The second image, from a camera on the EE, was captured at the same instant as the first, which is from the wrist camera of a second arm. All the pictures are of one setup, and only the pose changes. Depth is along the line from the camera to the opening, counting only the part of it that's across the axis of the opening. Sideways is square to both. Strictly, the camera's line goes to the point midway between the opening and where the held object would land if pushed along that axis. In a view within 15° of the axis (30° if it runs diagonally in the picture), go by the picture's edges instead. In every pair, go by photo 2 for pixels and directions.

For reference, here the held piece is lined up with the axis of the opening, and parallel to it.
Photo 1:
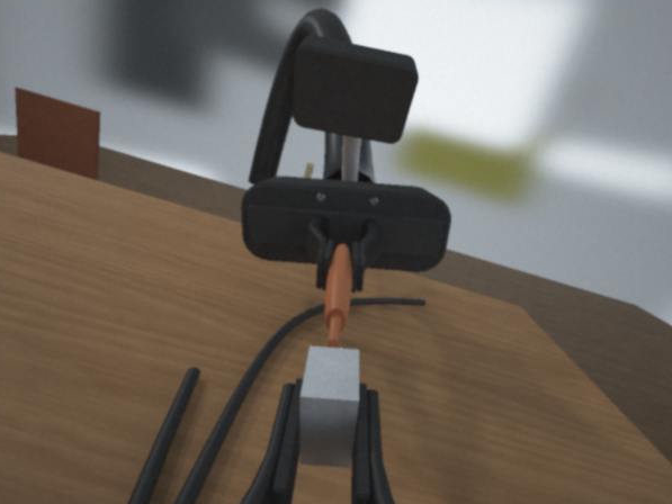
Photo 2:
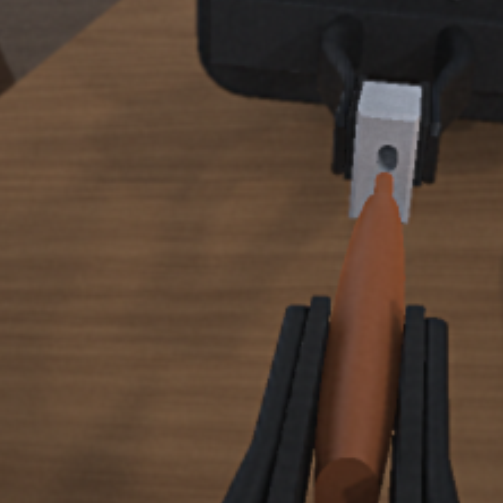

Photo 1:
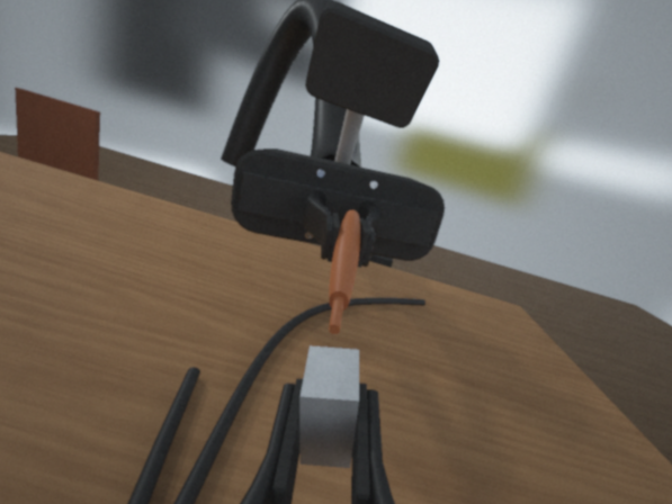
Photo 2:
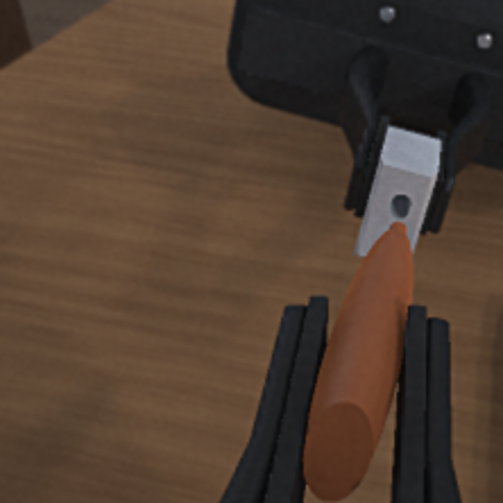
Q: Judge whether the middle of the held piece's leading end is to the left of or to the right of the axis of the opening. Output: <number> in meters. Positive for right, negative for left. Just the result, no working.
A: 0.000
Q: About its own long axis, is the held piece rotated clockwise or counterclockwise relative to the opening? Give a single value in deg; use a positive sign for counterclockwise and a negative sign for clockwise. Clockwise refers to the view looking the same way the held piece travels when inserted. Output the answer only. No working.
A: 0
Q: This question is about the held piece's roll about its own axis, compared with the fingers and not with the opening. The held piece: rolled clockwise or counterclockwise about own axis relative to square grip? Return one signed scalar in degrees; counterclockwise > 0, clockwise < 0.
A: -10
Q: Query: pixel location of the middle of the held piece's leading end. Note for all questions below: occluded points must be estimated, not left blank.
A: (396, 234)
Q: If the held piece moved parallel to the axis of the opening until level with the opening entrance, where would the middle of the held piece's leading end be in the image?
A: (403, 196)
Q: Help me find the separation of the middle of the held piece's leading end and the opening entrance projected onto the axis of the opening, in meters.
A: 0.014

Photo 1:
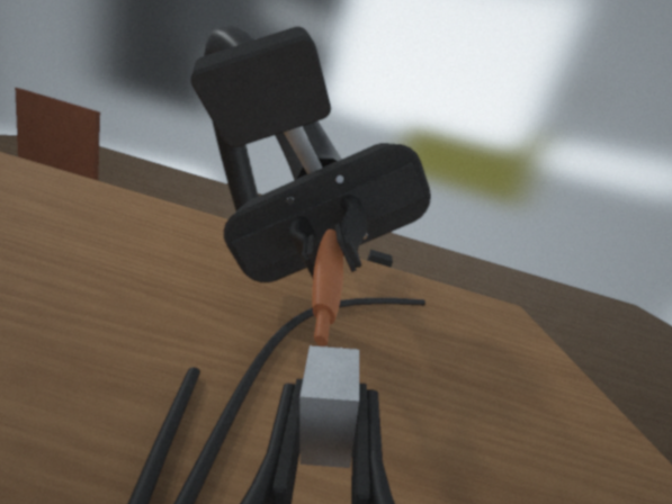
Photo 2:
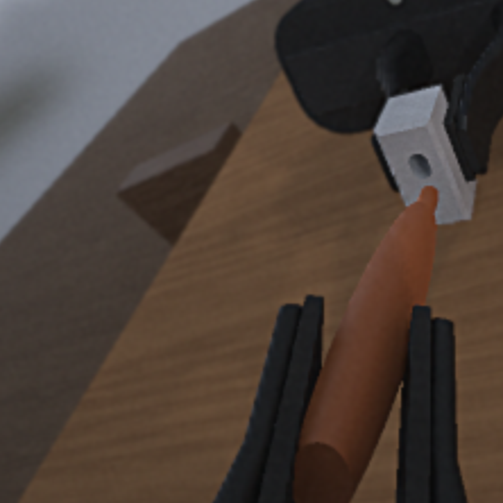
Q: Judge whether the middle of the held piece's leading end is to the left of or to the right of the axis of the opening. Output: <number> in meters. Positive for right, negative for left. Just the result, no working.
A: 0.004
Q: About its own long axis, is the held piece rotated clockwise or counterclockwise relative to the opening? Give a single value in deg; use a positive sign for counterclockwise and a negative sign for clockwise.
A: -26
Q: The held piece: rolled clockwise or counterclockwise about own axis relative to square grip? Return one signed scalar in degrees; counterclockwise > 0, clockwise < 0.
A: -1
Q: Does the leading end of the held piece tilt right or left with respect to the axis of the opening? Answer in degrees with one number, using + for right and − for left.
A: 3
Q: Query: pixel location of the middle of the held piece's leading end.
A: (429, 197)
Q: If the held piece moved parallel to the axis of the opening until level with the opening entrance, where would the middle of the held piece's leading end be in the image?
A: (438, 164)
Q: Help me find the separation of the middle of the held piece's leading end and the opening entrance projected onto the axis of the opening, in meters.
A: 0.012

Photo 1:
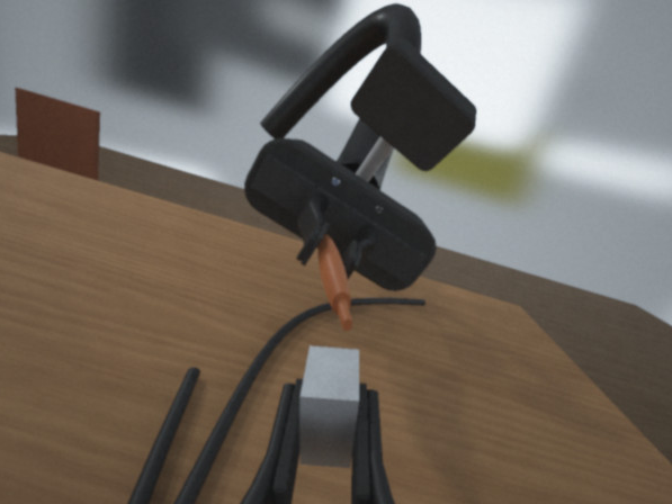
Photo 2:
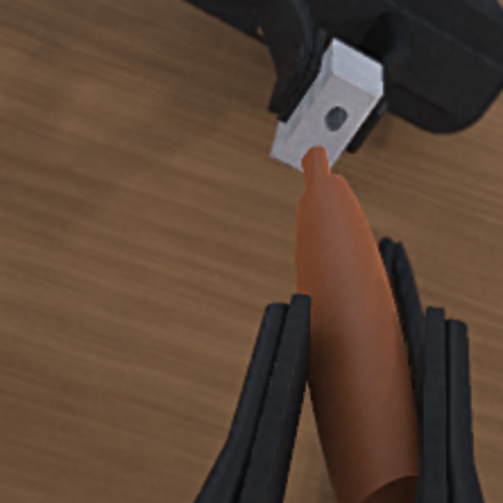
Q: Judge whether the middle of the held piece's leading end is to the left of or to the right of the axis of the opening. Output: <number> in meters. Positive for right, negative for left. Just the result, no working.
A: -0.004
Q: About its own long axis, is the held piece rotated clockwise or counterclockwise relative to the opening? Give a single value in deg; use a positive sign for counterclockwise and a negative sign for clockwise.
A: -3
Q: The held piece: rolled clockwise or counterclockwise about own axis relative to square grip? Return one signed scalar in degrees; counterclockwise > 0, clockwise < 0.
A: -32
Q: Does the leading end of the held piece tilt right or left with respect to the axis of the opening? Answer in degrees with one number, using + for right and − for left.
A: -12
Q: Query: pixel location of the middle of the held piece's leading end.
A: (313, 156)
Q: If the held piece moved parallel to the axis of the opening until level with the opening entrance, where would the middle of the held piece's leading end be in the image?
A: (319, 108)
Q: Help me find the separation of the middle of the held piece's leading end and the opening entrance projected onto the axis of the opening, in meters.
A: 0.019

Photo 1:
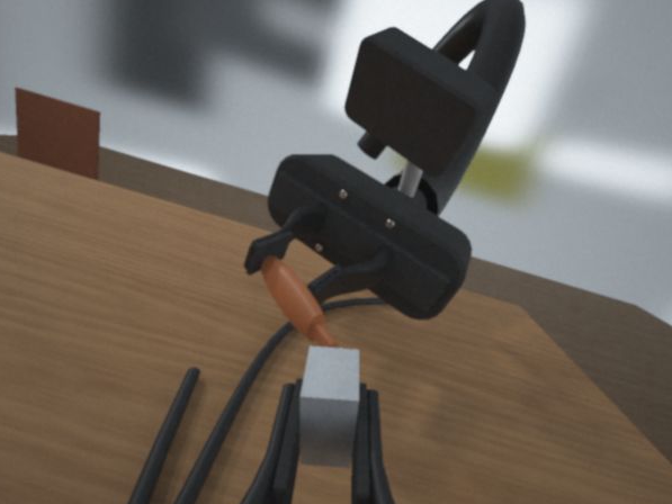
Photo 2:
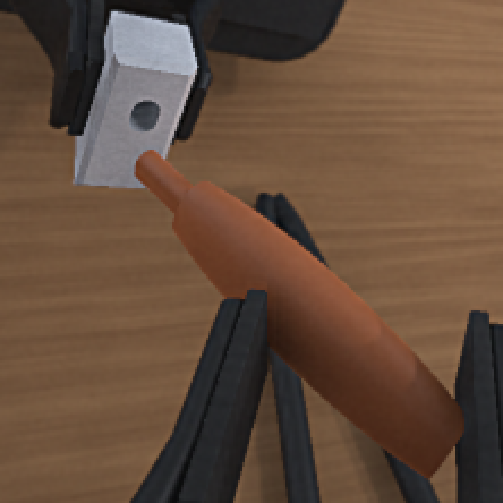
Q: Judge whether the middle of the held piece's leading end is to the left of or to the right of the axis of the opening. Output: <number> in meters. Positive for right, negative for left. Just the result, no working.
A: -0.001
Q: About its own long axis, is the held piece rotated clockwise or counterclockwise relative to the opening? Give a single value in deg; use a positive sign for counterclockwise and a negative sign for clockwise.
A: 11
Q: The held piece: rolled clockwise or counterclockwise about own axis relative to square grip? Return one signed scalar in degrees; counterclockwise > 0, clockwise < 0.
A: -25
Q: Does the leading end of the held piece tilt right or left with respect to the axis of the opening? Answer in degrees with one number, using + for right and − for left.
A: -32
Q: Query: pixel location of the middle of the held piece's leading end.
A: (144, 162)
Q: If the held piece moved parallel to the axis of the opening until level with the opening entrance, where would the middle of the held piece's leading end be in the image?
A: (141, 124)
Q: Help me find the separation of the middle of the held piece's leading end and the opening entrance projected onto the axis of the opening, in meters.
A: 0.010

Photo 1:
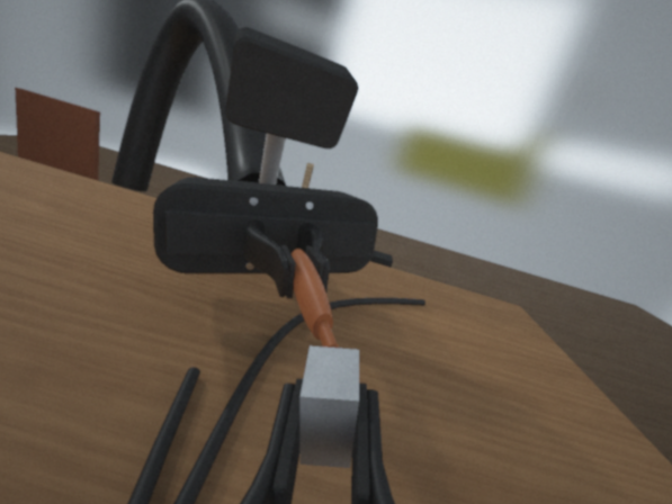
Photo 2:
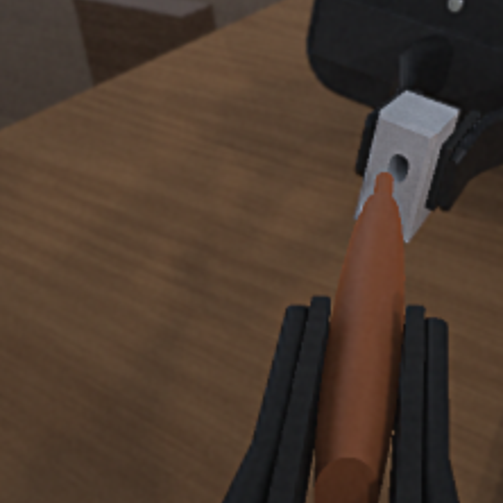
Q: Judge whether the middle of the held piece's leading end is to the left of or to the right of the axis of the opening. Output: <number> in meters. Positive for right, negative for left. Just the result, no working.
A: 0.000
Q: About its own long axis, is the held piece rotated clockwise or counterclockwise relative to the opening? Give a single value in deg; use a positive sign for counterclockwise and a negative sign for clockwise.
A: 7
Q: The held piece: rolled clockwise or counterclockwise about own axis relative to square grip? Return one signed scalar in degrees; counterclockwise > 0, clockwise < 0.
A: 0
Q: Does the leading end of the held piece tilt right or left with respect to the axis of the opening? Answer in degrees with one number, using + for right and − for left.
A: -19
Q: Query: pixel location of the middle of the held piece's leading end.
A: (384, 183)
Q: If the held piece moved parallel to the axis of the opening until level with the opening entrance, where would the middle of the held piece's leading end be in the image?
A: (398, 168)
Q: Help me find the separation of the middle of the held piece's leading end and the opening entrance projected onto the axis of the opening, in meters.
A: 0.008
